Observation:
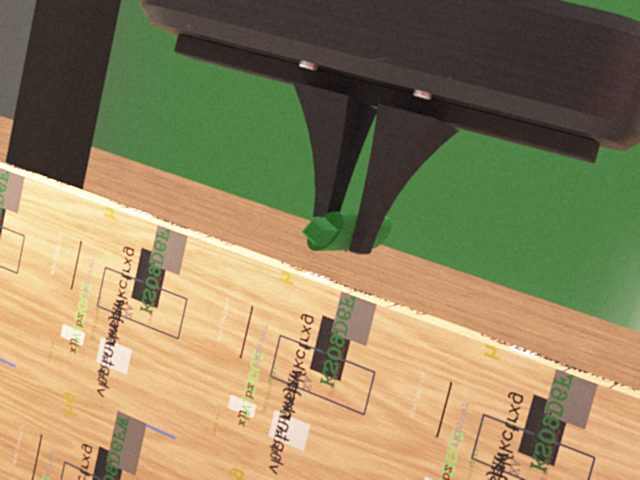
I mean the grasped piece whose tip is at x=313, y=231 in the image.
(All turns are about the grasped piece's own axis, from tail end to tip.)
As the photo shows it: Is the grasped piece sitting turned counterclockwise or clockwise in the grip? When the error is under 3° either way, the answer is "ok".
Clockwise
